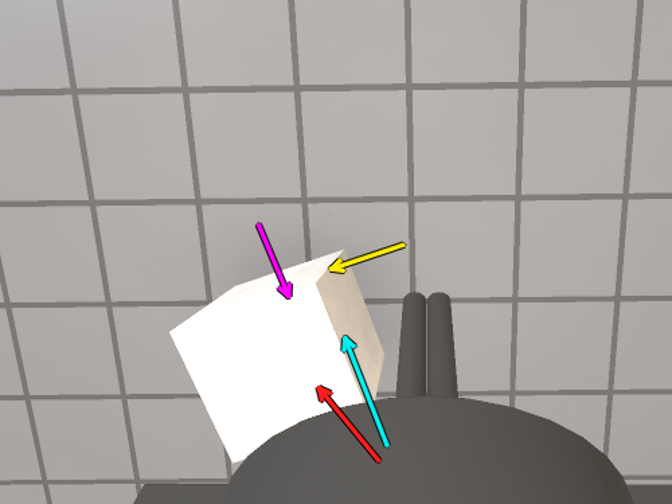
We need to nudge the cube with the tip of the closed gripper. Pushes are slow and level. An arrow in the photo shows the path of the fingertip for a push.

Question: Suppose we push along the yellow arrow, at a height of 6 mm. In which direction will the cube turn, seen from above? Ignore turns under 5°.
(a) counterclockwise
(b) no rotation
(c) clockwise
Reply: a
